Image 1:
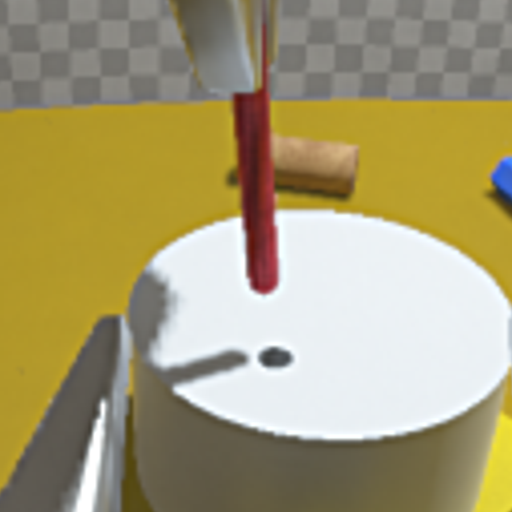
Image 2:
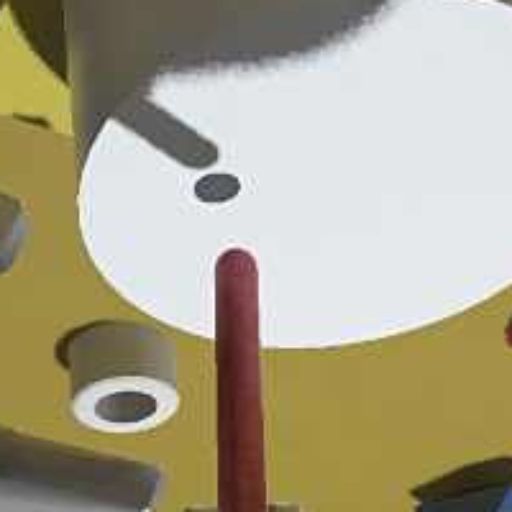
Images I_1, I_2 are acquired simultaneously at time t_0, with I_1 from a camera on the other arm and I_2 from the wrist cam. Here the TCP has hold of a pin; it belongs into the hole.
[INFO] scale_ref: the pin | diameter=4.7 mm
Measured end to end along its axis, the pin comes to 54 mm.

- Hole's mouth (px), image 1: (275, 358)
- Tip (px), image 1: (264, 291)
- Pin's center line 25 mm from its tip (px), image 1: (253, 137)
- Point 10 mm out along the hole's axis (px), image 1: (278, 302)
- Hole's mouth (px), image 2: (217, 188)
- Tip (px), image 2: (235, 253)
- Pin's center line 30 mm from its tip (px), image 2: (241, 492)
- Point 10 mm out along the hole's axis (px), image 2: (226, 261)
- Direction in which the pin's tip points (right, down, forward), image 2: [-0.02, -0.89, 0.46]
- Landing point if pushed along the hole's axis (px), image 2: (225, 174)
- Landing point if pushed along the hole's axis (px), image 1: (262, 351)
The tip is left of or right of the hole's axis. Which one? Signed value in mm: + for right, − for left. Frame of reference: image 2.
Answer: +1
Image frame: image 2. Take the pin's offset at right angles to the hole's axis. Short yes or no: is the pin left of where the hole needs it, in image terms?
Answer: No
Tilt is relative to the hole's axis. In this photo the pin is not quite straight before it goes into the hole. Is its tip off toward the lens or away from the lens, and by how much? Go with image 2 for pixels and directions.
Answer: Away from the lens, 5°
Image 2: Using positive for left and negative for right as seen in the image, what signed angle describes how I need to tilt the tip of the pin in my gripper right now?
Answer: 5°
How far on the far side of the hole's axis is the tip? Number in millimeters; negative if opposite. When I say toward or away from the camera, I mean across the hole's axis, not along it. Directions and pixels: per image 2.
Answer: -2
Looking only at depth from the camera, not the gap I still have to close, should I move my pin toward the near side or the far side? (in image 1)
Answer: Toward the near side.
